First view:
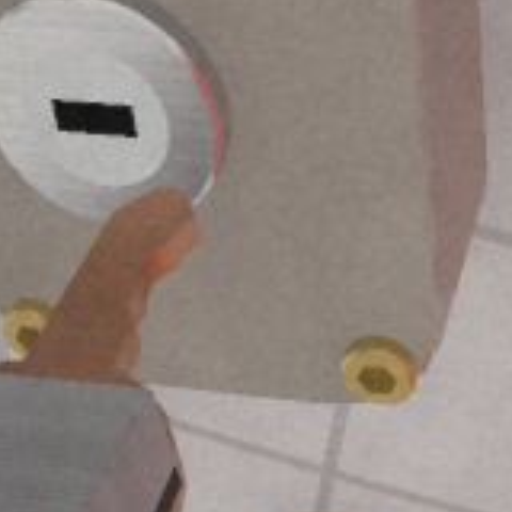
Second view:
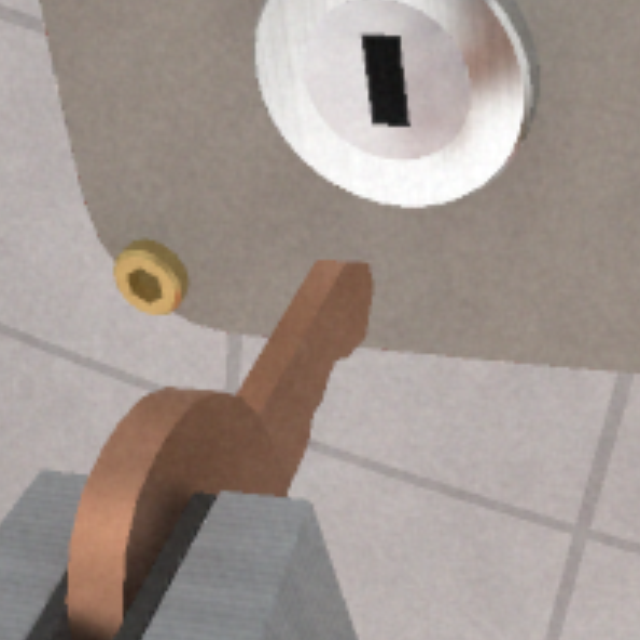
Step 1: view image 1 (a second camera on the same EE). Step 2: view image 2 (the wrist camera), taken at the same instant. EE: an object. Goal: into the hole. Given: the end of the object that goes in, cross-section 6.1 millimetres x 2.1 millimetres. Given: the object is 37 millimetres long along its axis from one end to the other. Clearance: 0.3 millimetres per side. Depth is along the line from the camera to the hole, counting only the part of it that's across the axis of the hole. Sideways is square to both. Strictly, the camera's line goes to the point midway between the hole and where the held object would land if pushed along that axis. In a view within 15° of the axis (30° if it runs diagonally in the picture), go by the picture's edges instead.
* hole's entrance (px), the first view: x=94, y=118
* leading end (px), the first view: x=172, y=200
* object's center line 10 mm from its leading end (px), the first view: x=120, y=292
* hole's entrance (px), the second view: x=385, y=80
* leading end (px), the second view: x=356, y=273
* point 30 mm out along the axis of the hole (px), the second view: x=198, y=356
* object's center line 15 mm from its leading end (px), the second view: x=274, y=422
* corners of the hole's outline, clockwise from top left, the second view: x=361, y=33, x=400, y=35, x=410, y=127, x=372, y=124
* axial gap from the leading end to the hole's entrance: 8.6 mm
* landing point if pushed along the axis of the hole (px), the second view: x=397, y=204
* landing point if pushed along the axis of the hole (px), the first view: x=213, y=131
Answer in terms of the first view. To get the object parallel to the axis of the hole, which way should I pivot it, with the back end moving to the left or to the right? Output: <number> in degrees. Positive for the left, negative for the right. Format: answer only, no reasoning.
0
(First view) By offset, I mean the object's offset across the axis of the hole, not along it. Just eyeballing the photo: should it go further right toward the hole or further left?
It should go further left.
